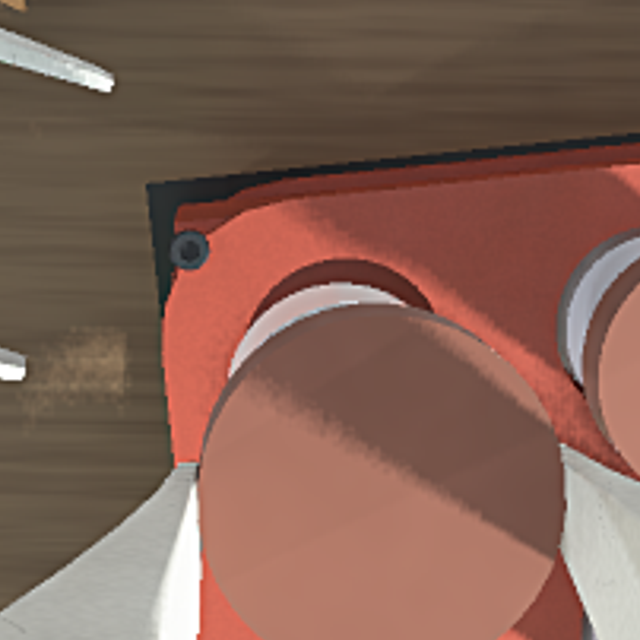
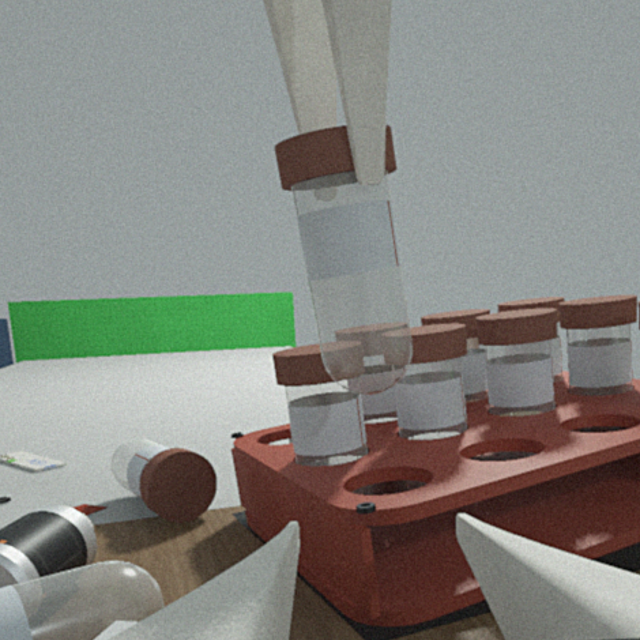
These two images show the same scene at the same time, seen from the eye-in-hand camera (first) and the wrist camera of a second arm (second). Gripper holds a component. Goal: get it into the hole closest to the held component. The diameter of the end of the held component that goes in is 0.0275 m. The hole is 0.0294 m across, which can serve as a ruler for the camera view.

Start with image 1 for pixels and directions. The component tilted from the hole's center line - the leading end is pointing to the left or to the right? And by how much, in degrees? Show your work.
Leading end at (333, 381)
50 mm back along its center line: (363, 452)
If it were straight, that would be at (360, 473)
The difference has a component of 3.1 px to the right
At about 9.89 px/mm, that's 3.1 / 9.89 = 0.3 mm
Its tail end leans asin(0.3 / 50) = 0° that way
So: 0°

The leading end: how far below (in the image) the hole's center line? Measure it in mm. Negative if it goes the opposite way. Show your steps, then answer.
Leading end at (333, 381), hole at (344, 359)
Gap along the axis ≈ 29.6 mm
Pushed straight in, it lands at (322, 342)
Its miss has a component of 16.8 px toward the top of the picture
Scale that way ≈ 6.88 px/mm
Offset = 16.8 / 6.88 = 2.4 mm
So: -2.4

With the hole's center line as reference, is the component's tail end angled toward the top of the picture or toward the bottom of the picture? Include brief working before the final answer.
Leading end at (333, 381)
50 mm back along its center line: (363, 452)
If it were straight, that would be at (360, 473)
The difference has a component of 20.1 px toward the top of the picture
At about 9.7 px/mm, that's 20.1 / 9.7 = 2.1 mm
Its tail end leans asin(2.1 / 50) = 2° that way, so its leading end points toward the bottom of the picture
So: up

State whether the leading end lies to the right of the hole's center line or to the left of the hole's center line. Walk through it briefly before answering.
Leading end at (333, 381), hole at (344, 359)
Gap along the axis ≈ 29.6 mm
Pushed straight in, it lands at (322, 342)
Its miss has a component of 22.3 px to the left
Scale that way ≈ 6.96 px/mm
Offset = 22.3 / 6.96 = 3.2 mm
So: left
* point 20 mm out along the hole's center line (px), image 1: (353, 385)
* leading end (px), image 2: (373, 392)
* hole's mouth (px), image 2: (388, 480)
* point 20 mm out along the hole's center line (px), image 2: (380, 419)
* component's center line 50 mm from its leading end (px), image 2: (346, 223)
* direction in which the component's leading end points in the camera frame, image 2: [0.16, 0.95, 0.26]
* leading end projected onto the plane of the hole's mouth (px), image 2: (384, 484)
